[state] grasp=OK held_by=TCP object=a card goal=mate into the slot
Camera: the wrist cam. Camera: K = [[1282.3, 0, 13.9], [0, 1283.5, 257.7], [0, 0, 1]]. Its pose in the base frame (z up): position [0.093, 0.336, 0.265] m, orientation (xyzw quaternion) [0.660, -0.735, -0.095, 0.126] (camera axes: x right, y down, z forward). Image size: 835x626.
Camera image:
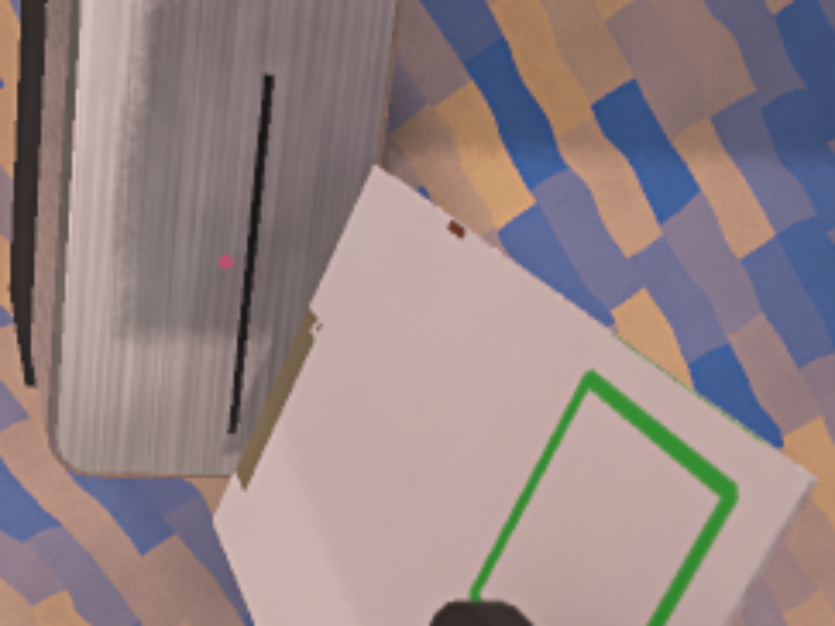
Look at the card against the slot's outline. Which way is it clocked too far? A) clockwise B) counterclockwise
A

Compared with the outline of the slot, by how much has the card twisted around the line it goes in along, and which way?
Clockwise, 18°.

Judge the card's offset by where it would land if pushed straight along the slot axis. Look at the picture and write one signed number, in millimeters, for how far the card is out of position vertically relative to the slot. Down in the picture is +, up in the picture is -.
+7 mm

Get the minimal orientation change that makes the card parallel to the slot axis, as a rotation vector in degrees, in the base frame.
[0, 0, 0]

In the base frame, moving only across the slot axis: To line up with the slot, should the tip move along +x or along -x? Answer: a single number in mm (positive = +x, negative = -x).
+7

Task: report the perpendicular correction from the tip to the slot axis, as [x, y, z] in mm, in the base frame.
[7.0, 1.3, 0.0]

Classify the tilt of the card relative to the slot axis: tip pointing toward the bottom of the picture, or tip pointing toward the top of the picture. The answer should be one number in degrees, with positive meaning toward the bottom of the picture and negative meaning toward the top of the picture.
0

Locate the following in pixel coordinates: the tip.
(292, 350)

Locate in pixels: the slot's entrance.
(250, 262)

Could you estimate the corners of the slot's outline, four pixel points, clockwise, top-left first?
(264, 82), (273, 82), (237, 427), (229, 427)

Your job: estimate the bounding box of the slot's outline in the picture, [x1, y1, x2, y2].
[229, 82, 273, 427]

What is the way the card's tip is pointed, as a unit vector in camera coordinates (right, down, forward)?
[-0.06, -0.30, 0.95]

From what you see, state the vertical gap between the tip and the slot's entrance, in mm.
17 mm

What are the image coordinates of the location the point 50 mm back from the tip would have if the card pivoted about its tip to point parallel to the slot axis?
(429, 542)

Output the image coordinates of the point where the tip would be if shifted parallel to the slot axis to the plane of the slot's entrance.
(261, 306)
